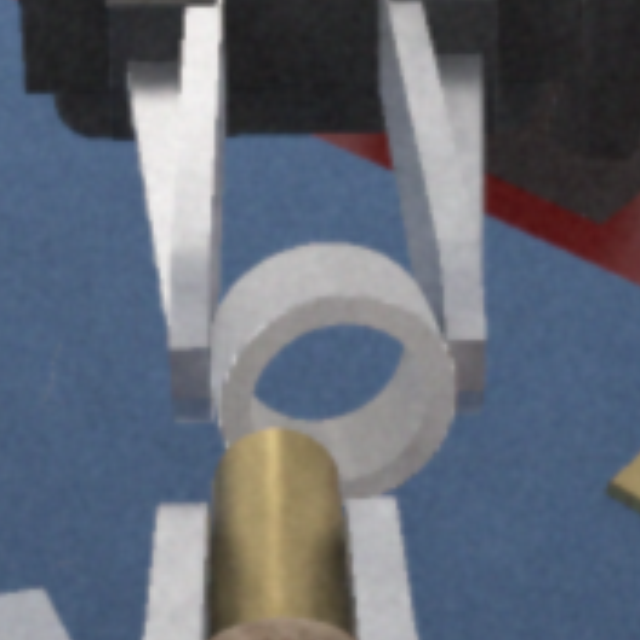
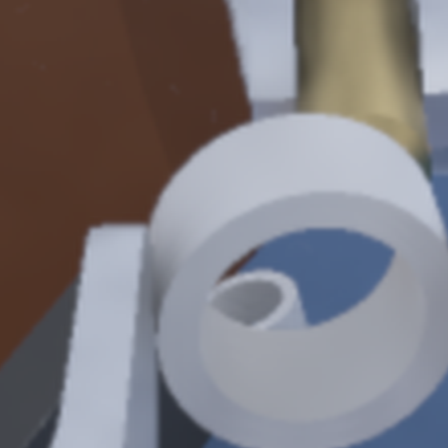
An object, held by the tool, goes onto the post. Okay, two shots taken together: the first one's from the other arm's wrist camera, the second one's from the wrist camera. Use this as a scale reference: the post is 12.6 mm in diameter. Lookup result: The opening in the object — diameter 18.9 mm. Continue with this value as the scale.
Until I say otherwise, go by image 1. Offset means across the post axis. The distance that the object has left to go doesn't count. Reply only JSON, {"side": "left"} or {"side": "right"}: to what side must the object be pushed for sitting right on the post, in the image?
{"side": "left"}
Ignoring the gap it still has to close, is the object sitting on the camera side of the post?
Yes
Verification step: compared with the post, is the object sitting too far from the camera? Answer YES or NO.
NO
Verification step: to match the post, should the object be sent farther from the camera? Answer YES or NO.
YES
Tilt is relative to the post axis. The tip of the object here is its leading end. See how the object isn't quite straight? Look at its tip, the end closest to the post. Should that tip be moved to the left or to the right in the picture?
Left
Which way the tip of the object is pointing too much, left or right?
It points too much to the right.
